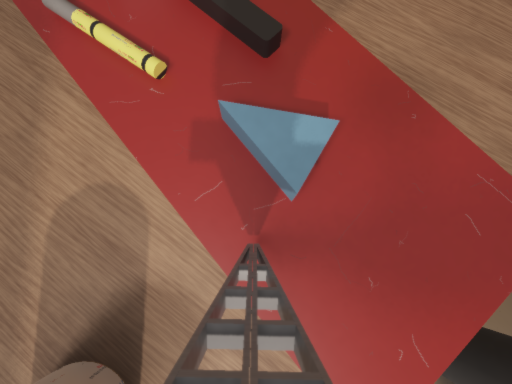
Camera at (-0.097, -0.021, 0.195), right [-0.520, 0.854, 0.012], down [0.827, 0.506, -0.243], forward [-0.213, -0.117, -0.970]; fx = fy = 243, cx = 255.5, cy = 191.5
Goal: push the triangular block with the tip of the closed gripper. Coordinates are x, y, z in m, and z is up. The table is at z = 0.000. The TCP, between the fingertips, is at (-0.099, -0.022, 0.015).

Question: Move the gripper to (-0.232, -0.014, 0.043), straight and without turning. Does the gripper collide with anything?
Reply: Yes

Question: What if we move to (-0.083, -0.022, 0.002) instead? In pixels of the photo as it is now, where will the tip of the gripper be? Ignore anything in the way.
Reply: (242, 267)

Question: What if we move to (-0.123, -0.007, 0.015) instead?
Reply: (287, 231)
